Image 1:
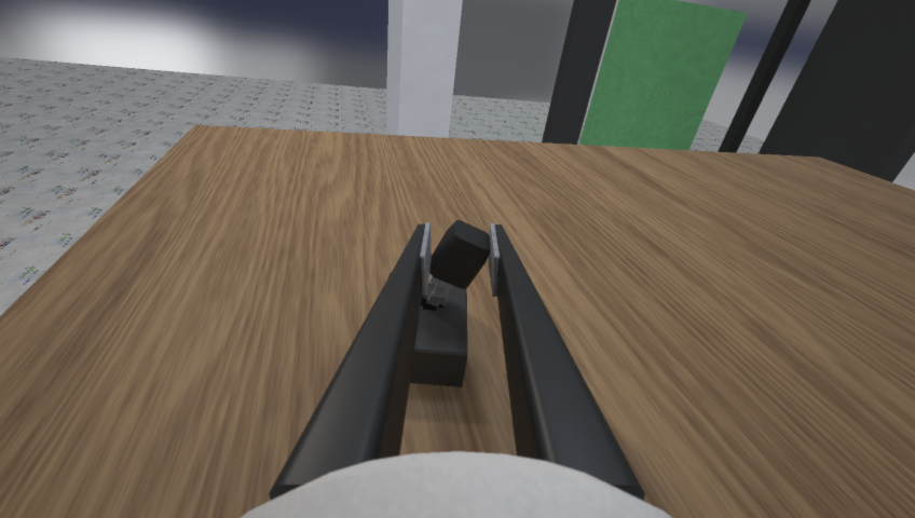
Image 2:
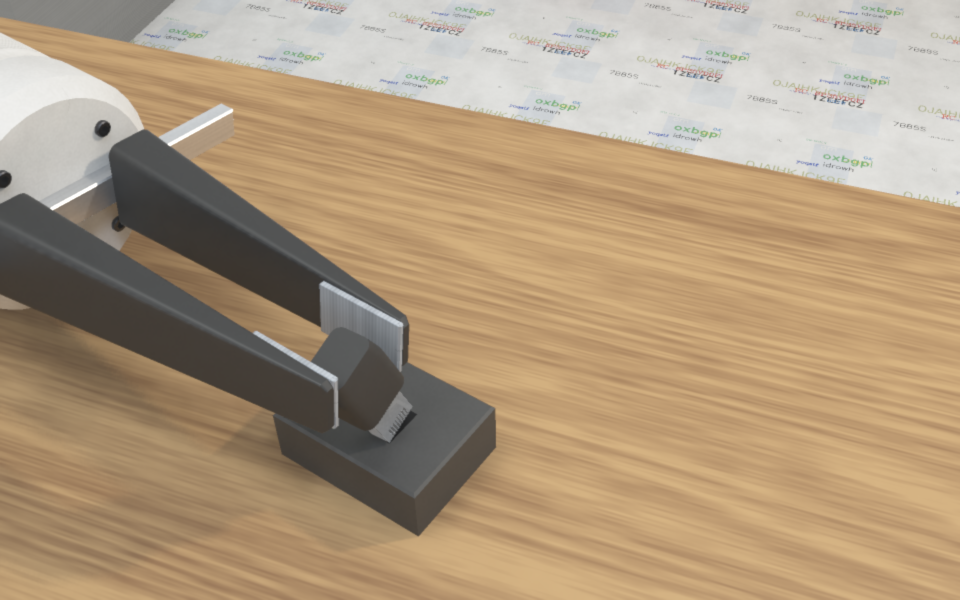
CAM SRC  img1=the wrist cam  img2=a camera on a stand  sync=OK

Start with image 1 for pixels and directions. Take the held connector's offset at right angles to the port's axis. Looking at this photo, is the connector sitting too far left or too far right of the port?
It's sitting too far right.

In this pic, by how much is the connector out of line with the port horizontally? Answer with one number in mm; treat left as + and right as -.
-0.9 mm

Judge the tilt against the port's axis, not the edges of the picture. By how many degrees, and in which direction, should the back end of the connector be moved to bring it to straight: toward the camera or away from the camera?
6°, away from the camera

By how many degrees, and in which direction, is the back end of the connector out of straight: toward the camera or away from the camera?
6°, toward the camera

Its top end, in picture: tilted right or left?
right
